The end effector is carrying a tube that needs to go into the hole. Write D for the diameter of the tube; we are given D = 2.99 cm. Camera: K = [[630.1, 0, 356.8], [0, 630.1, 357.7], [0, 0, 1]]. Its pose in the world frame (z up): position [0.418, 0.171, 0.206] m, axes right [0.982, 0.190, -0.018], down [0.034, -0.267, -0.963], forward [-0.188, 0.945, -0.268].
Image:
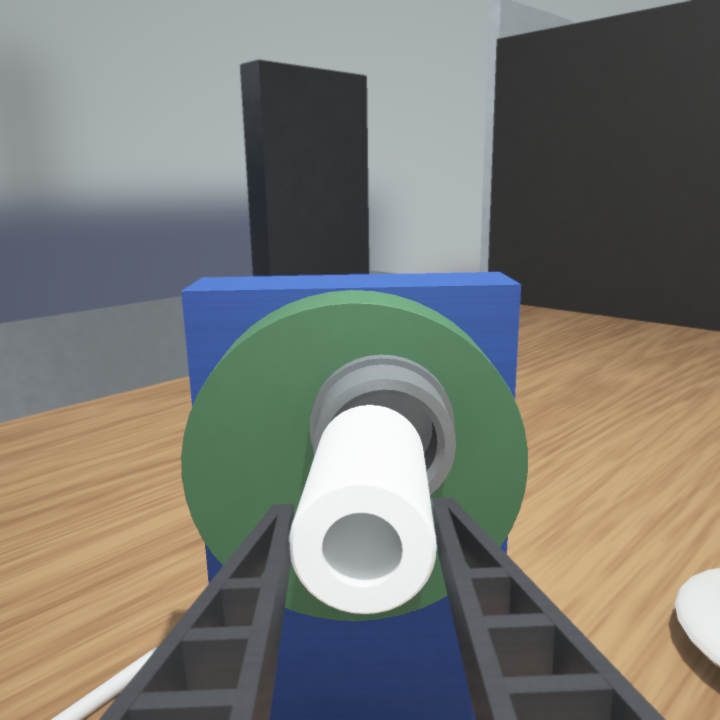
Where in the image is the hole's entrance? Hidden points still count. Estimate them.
x=384, y=447
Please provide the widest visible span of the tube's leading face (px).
105
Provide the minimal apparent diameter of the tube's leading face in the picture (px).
99
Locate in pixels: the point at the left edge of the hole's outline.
x=331, y=452
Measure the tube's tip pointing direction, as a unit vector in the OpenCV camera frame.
[0.05, -0.21, 0.98]
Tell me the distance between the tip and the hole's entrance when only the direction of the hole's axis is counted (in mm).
7.4
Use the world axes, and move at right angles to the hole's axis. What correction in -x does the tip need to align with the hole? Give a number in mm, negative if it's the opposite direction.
-4.3
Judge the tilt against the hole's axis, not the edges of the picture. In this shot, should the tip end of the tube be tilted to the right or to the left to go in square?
It should be tilted to the left.
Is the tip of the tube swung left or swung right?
It's swung right.
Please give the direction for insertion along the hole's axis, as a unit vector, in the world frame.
[-0.20, 0.98, 0.00]
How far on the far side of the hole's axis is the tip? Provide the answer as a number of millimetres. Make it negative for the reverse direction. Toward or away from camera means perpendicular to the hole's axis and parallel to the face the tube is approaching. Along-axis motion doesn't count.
-0.9
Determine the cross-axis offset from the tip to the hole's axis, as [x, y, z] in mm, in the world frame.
[4.3, 0.9, -0.5]
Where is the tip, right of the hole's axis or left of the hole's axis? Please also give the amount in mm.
4.3 mm left
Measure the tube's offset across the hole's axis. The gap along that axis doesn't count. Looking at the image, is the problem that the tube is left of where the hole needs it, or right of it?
It's left of it.
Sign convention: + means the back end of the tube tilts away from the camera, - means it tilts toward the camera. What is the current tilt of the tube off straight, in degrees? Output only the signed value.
-4
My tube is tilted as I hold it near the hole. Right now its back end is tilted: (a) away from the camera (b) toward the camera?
b
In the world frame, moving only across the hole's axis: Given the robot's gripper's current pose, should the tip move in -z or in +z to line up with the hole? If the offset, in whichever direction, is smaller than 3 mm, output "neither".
neither
